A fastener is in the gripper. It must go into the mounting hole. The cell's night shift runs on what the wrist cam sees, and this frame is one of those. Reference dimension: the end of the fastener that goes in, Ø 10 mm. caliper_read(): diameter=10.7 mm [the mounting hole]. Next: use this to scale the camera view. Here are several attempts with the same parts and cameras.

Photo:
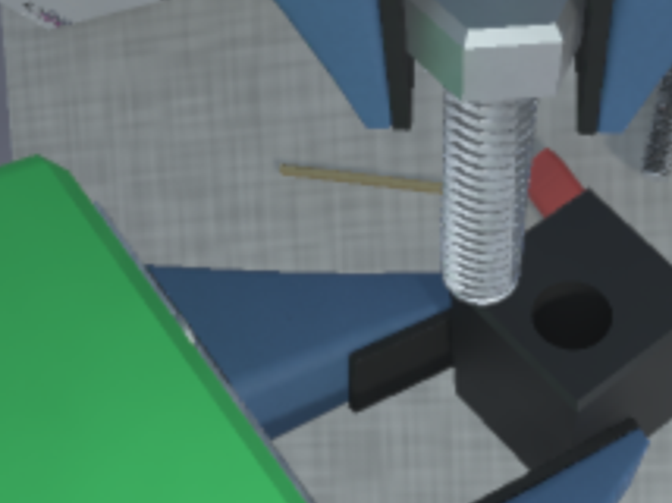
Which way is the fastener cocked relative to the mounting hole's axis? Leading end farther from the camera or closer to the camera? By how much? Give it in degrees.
Closer, 3°
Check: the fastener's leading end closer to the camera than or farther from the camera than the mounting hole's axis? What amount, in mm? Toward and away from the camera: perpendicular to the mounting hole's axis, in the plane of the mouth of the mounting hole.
Farther, 0.9 mm
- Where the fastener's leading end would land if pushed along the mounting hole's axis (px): [480, 303]

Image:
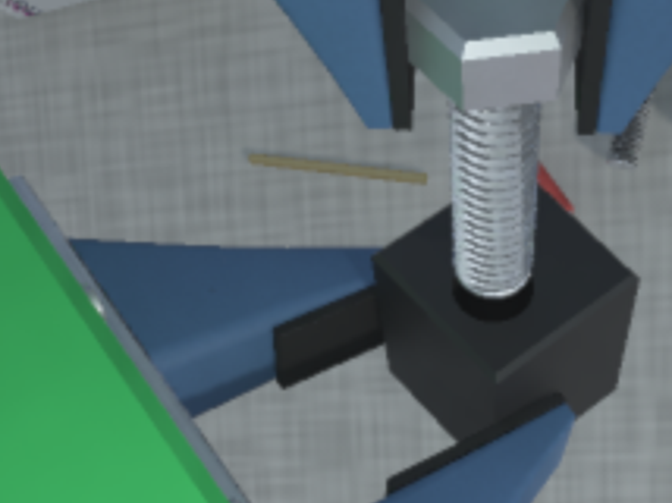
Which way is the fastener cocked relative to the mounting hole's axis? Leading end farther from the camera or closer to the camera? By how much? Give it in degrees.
0°
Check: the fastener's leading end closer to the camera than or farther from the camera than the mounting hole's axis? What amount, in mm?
0.0 mm
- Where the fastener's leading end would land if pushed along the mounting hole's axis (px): [493, 287]

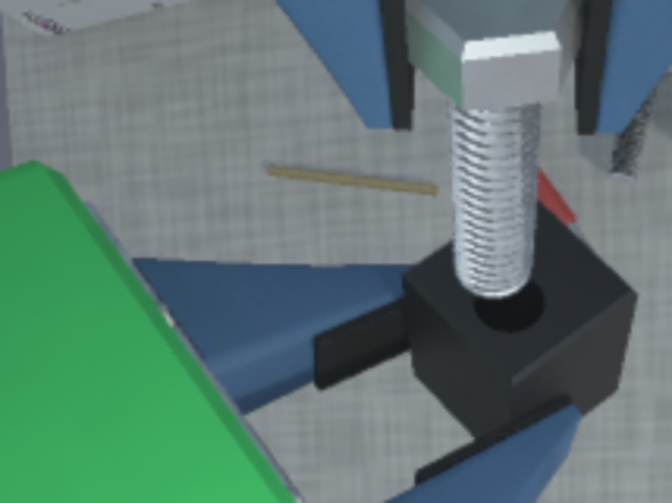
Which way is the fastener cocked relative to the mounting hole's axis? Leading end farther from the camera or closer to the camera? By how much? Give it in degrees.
0°
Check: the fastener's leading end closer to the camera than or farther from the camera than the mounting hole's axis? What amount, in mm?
Closer, 9.6 mm
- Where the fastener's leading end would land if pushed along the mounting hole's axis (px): [492, 357]

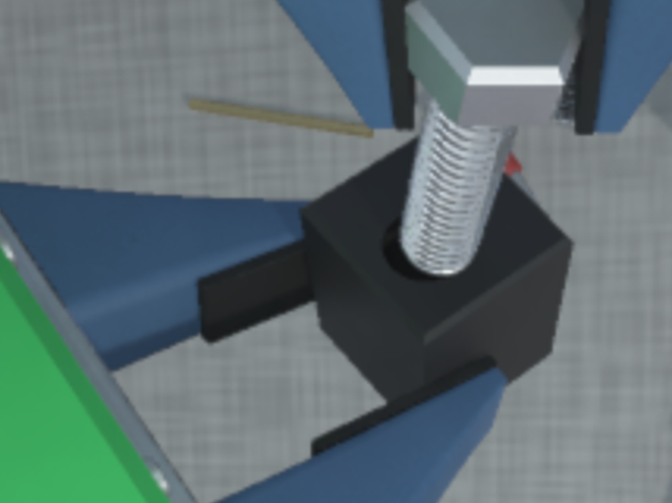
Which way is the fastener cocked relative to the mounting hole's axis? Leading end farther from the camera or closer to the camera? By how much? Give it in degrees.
Farther, 6°
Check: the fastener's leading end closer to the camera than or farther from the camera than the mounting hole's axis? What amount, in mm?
Farther, 0.1 mm
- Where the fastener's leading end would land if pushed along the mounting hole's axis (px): [438, 245]

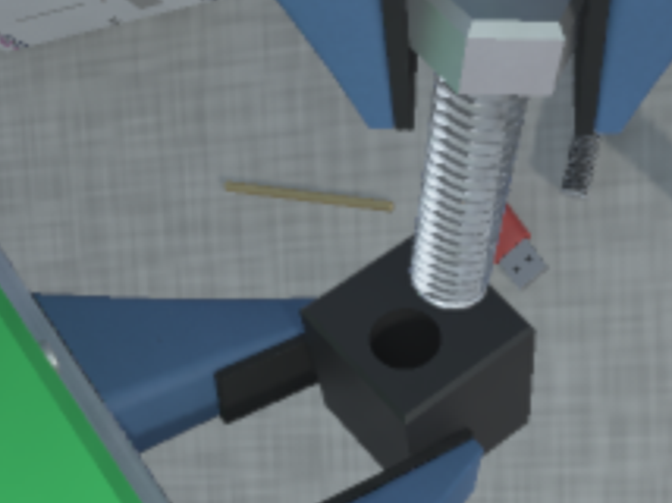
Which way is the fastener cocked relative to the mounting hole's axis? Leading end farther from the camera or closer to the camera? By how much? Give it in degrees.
Closer, 5°
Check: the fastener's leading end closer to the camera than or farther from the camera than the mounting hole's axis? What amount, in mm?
Closer, 7.9 mm
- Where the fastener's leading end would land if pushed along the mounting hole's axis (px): [454, 381]

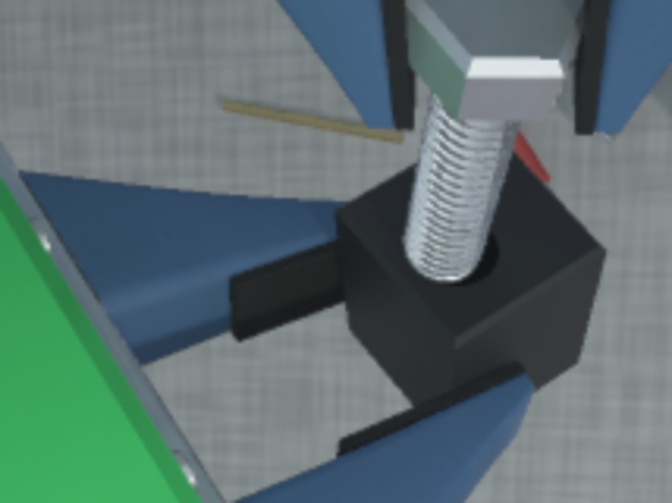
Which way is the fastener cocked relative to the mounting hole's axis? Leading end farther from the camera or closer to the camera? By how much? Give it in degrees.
Farther, 4°
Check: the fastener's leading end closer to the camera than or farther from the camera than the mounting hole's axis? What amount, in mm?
Closer, 0.5 mm
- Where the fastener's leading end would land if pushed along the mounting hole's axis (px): [441, 252]
